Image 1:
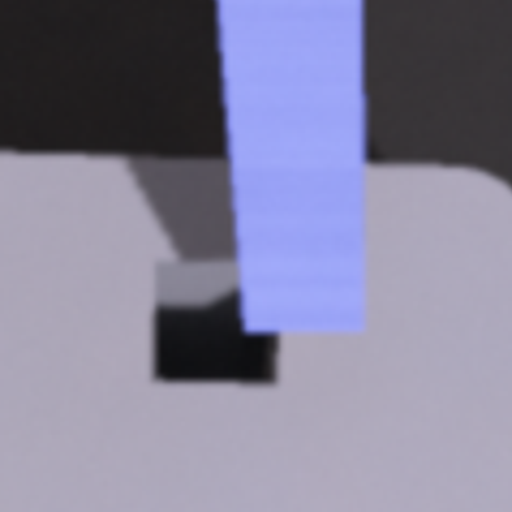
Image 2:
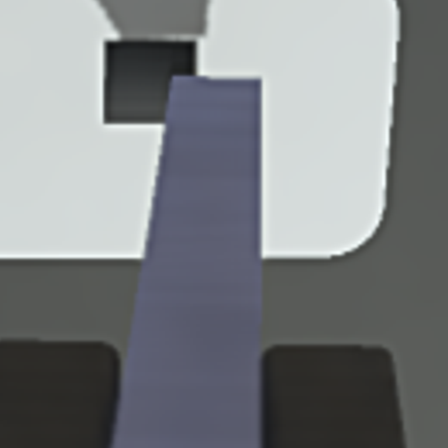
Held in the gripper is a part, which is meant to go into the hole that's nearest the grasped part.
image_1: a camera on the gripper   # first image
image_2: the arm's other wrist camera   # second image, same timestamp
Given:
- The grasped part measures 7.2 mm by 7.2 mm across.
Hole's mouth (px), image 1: (216, 322)
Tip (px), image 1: (304, 277)
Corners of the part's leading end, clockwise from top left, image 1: (247, 225), (363, 225), (363, 331), (245, 330)
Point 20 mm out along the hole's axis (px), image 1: (225, 222)
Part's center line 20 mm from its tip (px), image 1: (298, 122)
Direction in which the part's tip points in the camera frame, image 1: [0.03, 0.53, 0.84]
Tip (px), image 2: (216, 119)
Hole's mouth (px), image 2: (150, 82)
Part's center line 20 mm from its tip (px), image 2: (208, 219)
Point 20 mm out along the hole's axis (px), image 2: (152, 206)
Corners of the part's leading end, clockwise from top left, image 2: (172, 75), (262, 78), (259, 162), (171, 159)
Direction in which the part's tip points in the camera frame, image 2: [0.03, -0.40, 0.92]
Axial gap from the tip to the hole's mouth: 8 mm
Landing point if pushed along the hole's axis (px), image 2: (212, 75)
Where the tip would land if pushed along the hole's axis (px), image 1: (298, 314)
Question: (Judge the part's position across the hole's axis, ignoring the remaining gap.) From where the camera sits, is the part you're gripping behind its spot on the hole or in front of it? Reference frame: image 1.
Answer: Behind
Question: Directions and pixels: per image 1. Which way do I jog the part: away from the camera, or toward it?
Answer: toward
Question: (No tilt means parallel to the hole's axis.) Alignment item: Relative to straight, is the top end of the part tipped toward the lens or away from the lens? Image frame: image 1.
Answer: The top end is tipped 8° away from the lens.
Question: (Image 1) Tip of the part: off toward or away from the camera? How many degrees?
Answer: Toward, 8°
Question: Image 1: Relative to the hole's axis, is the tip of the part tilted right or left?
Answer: Right
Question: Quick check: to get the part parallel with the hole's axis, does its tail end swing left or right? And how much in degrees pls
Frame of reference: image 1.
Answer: 5° right
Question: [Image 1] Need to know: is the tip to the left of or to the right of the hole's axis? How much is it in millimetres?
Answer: 5 mm right
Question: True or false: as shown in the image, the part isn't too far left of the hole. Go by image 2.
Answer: True
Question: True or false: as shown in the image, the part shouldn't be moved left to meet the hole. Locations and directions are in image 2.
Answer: False
